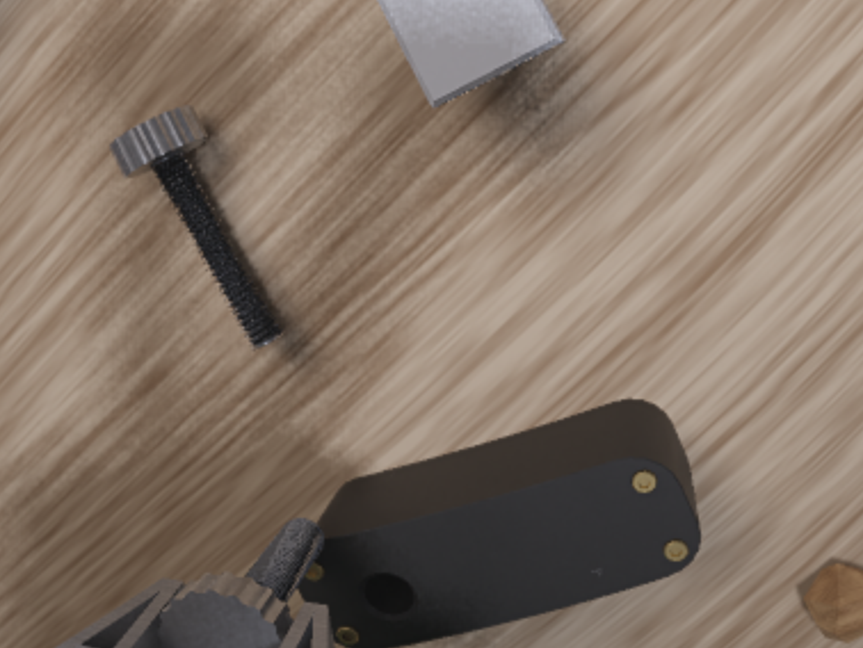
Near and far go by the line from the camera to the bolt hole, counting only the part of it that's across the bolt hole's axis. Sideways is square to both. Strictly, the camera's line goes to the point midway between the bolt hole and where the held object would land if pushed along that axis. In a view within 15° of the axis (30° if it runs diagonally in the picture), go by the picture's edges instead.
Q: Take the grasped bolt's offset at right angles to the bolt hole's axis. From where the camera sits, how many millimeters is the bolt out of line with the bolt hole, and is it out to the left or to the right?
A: 18 mm, to the left

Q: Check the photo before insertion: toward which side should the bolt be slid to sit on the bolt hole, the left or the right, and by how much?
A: The right, 18 mm

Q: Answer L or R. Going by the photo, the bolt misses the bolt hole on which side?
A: L

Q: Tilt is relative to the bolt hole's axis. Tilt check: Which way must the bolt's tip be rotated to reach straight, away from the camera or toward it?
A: The tip must be rotated 8° toward the camera.

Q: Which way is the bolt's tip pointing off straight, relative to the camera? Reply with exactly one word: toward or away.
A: away

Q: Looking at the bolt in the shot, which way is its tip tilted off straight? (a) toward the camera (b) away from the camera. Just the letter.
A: b

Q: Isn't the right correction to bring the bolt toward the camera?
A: No

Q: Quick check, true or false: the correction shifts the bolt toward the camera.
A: False
